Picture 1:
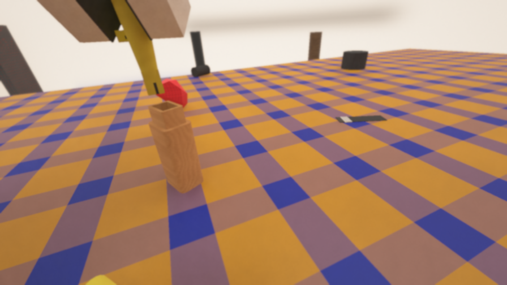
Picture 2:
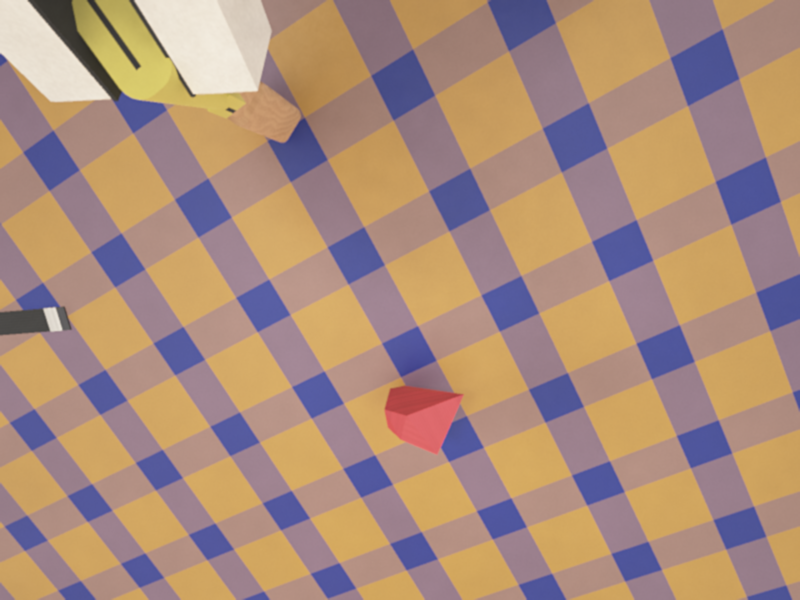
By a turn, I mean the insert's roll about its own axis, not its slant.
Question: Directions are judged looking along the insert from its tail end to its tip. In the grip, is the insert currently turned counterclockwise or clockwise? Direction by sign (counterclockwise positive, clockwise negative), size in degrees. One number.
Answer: 31

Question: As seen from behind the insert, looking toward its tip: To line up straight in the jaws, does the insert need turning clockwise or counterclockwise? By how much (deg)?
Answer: Clockwise, 31°

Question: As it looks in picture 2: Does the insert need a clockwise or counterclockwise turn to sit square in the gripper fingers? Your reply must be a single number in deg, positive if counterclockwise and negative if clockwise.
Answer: -31
